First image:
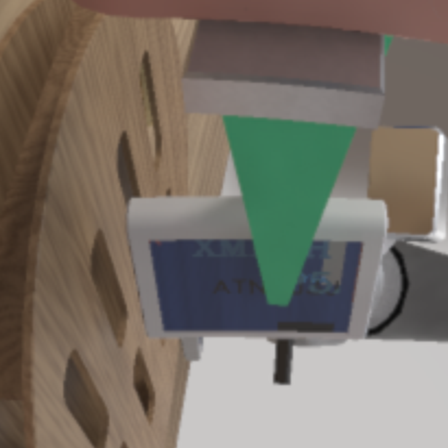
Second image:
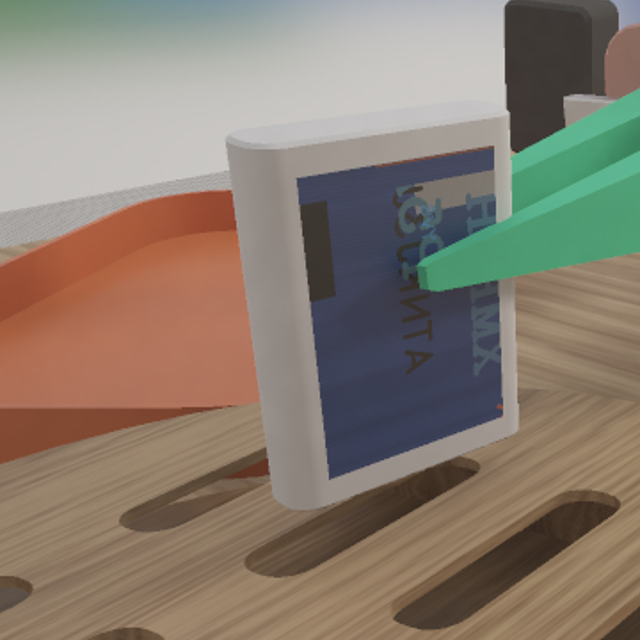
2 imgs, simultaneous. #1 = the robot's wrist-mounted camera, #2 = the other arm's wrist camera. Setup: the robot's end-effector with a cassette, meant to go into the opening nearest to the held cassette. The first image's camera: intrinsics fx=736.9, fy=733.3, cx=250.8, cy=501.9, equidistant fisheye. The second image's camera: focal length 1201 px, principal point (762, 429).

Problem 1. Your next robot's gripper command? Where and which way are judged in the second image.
Tilt the cassette's back end 4° left and 4° to the far side, pivoting on its leading end. Twist it 11° counterclockwise, as seen from its back end. Move the cassette 6.6 mm left and 1.6 mm to the near side. Then push it straight in.
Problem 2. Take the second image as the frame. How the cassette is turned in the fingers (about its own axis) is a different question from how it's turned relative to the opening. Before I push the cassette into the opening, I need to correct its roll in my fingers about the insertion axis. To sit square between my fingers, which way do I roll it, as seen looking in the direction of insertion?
Counterclockwise
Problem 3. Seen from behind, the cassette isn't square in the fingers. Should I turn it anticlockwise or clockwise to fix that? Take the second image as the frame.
anticlockwise
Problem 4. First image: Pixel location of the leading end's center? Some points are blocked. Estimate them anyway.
(138, 272)
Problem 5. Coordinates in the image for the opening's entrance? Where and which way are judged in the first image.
(111, 293)
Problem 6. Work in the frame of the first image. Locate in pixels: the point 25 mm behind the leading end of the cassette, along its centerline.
(239, 271)
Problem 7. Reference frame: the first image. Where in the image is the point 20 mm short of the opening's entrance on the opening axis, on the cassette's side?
(188, 298)
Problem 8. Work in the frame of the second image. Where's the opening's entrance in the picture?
(371, 510)
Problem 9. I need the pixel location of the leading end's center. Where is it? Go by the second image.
(403, 461)
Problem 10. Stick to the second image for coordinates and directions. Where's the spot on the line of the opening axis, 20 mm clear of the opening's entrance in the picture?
(352, 402)
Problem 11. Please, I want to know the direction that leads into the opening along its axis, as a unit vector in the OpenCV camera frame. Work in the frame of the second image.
[0.02, 0.91, 0.40]
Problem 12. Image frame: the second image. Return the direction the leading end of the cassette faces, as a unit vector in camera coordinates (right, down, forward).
[-0.06, 0.89, 0.44]
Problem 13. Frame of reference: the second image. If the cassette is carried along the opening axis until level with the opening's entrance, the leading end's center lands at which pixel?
(409, 499)
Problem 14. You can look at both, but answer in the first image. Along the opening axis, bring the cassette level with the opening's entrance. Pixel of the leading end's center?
(109, 271)
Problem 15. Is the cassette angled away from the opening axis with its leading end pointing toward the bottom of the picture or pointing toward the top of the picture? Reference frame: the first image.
Down
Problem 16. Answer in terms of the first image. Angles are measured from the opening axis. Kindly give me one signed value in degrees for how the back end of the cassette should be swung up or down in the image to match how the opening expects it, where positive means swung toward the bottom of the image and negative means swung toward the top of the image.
+5°
